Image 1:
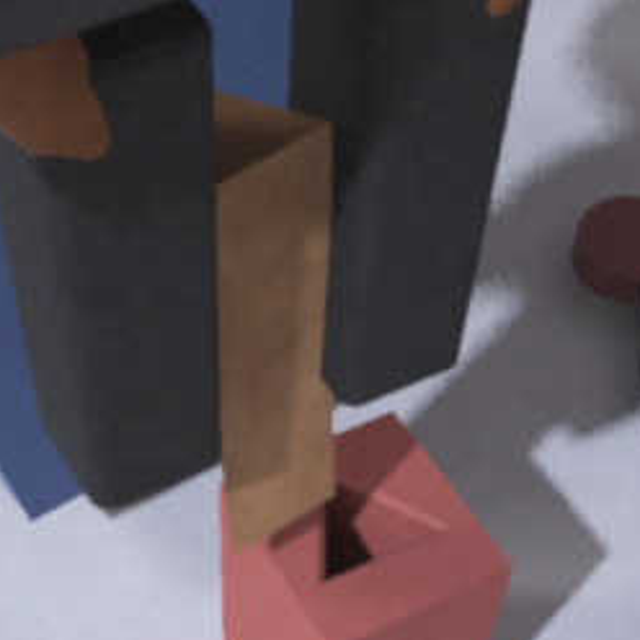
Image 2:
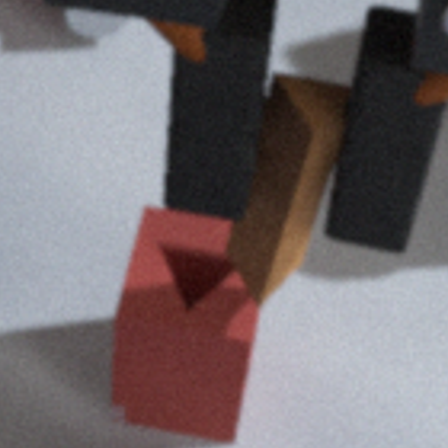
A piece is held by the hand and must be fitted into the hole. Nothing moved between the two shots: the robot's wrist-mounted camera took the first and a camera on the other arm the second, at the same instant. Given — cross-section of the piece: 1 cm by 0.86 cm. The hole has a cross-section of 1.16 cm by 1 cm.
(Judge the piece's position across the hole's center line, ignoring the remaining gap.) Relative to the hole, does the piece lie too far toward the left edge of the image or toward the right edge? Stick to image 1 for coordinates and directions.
It lies too far toward the left edge.
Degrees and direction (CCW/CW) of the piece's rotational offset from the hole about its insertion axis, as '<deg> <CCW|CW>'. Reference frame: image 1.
5 CCW
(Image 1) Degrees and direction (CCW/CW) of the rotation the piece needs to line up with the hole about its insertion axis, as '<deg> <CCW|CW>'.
5 CW
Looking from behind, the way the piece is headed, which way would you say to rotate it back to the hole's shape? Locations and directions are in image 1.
Clockwise.
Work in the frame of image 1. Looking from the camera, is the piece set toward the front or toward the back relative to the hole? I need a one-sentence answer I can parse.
It is set toward the front.
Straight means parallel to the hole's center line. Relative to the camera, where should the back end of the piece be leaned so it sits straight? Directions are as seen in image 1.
Away from the camera
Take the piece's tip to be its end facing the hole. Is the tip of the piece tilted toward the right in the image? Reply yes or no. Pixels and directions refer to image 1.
yes
